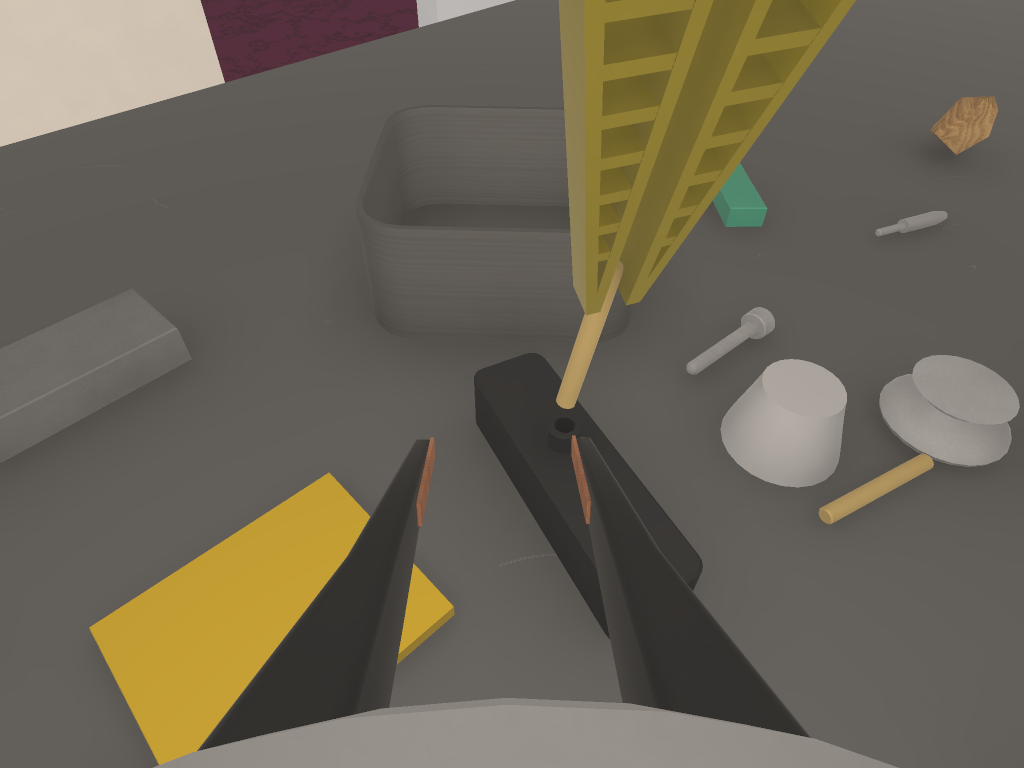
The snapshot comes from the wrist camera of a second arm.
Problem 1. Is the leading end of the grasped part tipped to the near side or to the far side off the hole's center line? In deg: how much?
4° to the near side
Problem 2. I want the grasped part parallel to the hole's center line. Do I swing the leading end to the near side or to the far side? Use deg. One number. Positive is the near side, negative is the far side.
-4
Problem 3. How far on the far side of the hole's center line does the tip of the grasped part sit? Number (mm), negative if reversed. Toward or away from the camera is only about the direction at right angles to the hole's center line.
-0.3
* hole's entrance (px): (564, 424)
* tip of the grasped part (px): (565, 403)
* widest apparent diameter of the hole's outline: 20 px
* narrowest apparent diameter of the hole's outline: 15 px
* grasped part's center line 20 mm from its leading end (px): (581, 355)
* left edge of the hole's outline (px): (554, 423)
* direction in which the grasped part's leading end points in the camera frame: [-0.19, 0.72, 0.66]
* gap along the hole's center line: 10.4 mm
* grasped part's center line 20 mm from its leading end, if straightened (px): (569, 356)
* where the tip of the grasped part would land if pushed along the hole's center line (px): (563, 424)
